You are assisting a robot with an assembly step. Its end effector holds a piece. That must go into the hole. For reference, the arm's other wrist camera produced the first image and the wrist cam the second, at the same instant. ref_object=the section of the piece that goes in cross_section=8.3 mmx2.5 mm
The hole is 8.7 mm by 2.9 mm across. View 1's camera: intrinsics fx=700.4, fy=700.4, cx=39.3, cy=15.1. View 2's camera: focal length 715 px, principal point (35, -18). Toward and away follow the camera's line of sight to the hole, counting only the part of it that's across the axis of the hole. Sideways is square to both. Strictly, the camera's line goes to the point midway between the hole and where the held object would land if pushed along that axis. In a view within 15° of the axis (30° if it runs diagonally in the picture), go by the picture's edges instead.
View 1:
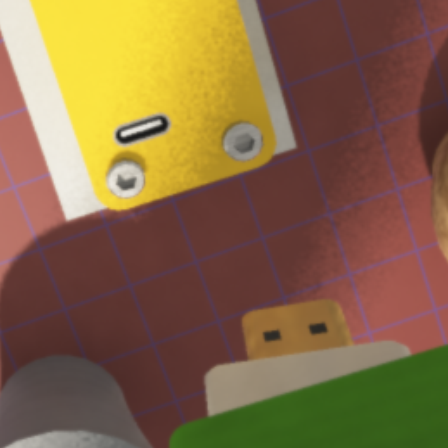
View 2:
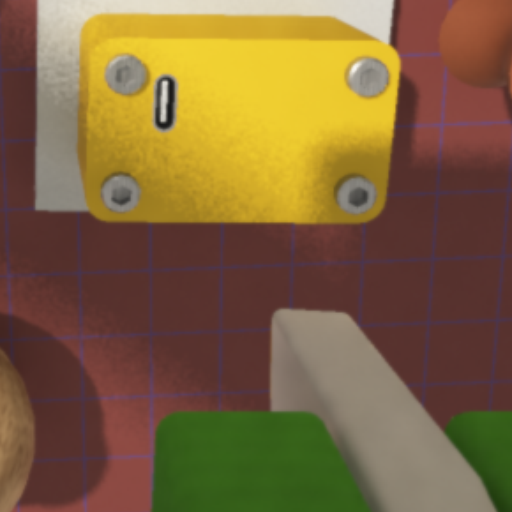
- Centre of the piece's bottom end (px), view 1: (290, 314)
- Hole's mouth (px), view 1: (142, 129)
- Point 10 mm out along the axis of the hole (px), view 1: (153, 152)
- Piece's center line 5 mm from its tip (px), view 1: (302, 360)
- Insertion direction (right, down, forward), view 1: [-0.02, -0.17, 0.99]
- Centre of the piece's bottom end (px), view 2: (284, 360)
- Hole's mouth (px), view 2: (165, 103)
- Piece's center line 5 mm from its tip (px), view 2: (301, 392)
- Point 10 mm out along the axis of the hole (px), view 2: (178, 126)
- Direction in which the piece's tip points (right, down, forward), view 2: [0.09, 0.03, 1.00]
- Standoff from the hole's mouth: 52.5 mm
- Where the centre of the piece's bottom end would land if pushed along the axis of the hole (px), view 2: (164, 130)
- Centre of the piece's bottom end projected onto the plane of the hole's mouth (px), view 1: (168, 119)

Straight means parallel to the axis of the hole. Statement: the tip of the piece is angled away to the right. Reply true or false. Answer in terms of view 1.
true

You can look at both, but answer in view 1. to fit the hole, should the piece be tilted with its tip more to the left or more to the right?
left

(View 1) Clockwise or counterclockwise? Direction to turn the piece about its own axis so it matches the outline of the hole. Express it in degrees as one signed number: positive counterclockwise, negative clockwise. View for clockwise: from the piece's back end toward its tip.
0
